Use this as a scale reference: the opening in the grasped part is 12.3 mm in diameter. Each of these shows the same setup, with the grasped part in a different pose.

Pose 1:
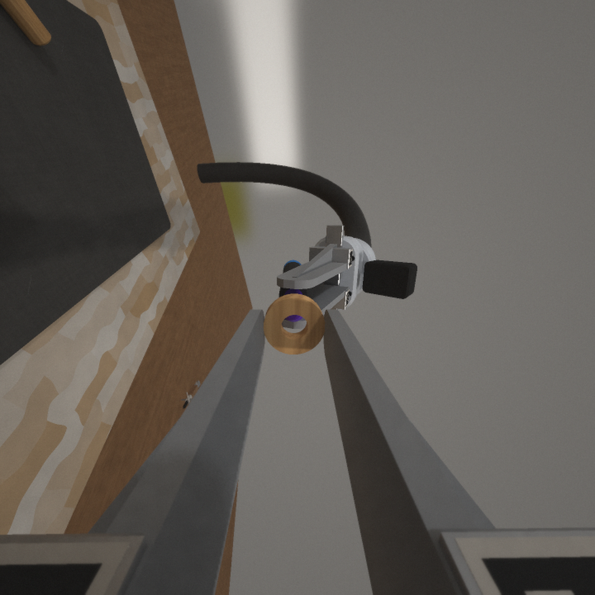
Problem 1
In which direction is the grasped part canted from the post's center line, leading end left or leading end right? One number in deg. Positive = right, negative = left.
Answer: -1
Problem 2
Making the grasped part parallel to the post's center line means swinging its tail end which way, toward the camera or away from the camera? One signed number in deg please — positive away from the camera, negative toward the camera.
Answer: 0
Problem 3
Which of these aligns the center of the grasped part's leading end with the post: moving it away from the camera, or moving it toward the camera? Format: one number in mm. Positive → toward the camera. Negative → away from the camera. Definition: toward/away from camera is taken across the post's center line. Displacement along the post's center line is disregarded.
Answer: 0.2
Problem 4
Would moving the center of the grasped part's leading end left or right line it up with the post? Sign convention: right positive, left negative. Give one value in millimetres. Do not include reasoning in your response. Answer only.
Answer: -0.1

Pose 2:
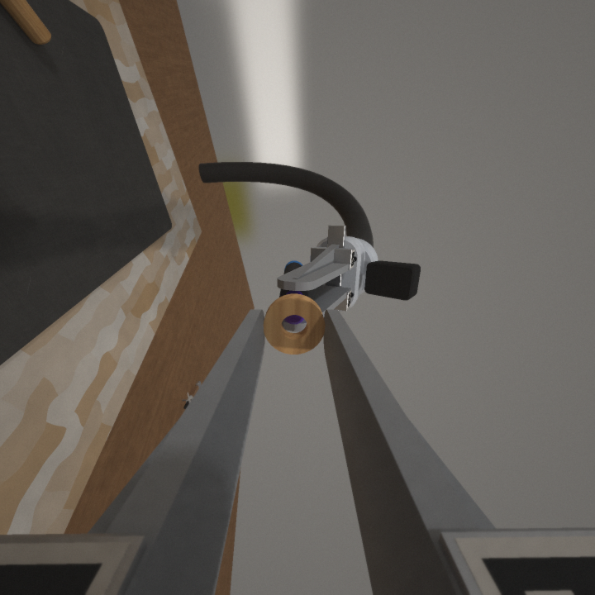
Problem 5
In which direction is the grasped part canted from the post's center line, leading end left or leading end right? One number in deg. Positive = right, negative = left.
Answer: 0
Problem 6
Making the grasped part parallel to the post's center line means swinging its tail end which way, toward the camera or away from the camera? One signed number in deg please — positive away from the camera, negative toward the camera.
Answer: 0
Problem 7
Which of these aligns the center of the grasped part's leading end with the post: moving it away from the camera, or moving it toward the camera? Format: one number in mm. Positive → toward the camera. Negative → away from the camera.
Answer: 0.0
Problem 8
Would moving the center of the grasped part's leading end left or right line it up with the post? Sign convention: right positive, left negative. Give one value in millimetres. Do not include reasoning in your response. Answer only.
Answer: 0.0
